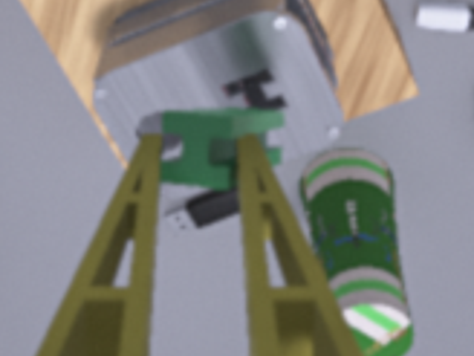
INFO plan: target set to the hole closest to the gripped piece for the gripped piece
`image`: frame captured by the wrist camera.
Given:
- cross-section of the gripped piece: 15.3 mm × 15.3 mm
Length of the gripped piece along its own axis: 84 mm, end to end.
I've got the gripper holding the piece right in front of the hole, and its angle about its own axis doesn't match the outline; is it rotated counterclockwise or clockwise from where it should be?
It's rotated 25° clockwise from where it should be.

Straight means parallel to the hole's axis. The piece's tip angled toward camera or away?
away

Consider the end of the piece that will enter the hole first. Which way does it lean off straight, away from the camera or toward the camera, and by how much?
Away from the camera, 33°

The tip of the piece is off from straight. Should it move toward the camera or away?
toward

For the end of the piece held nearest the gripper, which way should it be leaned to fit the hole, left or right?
right

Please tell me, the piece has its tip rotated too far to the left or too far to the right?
Too far to the right.

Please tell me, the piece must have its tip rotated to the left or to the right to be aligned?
To the left.
